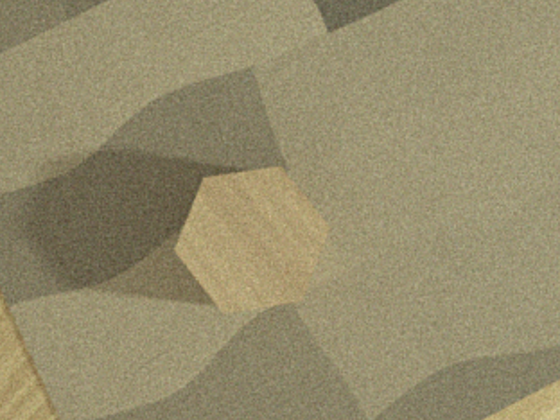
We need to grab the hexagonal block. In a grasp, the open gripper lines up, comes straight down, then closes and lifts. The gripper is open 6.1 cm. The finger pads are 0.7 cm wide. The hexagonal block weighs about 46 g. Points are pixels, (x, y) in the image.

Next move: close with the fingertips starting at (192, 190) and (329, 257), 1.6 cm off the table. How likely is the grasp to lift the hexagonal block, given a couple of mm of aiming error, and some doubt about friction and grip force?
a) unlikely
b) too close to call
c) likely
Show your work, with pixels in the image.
Way in: clear.
The fingers overlap it by 1.7 cm from their tips.
Width at the pads: 5.1 cm
Once gripped, the pads press on it head-on.
Weight: about 46 g
Center of mass: (252, 239), 0.7 cm horizontally from the middle of where it's gripped
The pads can hold that.
Answer: c
